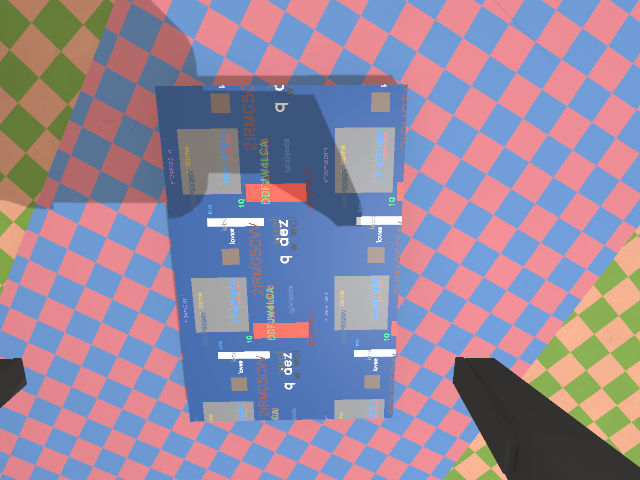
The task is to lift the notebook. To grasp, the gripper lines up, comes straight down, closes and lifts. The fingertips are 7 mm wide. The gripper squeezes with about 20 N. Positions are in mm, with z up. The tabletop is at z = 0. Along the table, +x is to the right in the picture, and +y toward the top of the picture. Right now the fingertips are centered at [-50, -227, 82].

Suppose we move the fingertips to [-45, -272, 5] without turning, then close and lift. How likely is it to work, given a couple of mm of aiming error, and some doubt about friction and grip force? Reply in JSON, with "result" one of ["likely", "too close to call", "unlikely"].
{"result": "likely"}

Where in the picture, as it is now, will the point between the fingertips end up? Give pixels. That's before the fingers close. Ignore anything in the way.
[285, 360]

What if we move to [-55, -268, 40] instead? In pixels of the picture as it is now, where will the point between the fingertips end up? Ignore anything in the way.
[251, 404]

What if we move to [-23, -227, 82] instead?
[349, 368]
